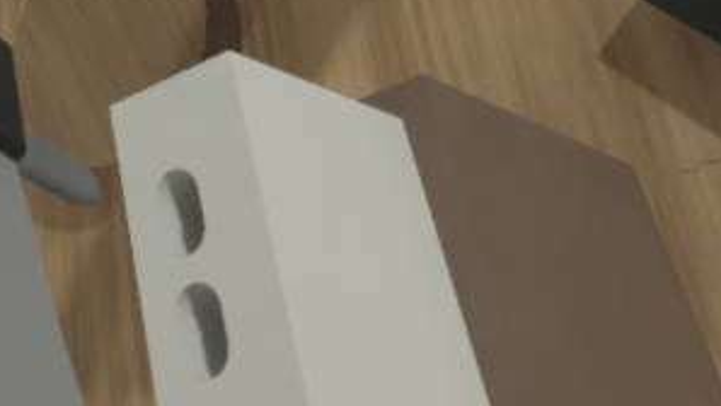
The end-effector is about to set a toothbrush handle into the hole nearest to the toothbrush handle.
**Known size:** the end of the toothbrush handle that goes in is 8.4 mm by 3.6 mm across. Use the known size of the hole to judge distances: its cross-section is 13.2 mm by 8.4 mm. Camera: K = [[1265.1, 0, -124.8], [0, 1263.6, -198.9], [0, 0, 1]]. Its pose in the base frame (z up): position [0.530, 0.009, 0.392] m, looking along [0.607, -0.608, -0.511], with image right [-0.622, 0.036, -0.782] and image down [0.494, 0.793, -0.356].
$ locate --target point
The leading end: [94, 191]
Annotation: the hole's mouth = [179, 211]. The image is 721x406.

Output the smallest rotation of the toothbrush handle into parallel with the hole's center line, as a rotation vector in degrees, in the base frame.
[-14, -3, 0]
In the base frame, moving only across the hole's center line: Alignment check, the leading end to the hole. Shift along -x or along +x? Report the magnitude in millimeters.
5.4 mm -x
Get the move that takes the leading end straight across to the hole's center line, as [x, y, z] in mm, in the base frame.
[-5.4, 2.3, 0.0]
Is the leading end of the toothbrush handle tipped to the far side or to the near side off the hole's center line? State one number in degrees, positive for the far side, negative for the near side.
-10
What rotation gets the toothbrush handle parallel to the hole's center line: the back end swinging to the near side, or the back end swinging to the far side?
Near side
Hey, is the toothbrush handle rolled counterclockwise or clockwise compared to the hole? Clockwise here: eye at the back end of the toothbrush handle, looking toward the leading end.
Counterclockwise
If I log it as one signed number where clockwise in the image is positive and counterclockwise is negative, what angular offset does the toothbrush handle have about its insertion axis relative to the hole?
-16°
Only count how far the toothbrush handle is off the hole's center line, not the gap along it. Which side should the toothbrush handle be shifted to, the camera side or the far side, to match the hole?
The camera side, 5.8 mm.
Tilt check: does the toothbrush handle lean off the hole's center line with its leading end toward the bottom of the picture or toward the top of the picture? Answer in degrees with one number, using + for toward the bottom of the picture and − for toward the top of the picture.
11
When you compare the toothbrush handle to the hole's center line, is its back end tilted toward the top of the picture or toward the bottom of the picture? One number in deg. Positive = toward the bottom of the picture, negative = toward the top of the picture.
-11
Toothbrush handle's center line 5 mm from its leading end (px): [68, 177]
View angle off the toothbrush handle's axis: 55°
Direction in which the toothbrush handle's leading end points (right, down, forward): [0.80, 0.51, 0.31]
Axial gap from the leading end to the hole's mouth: 12.4 mm
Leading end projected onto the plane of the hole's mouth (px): [150, 207]
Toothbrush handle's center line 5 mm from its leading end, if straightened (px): [70, 184]
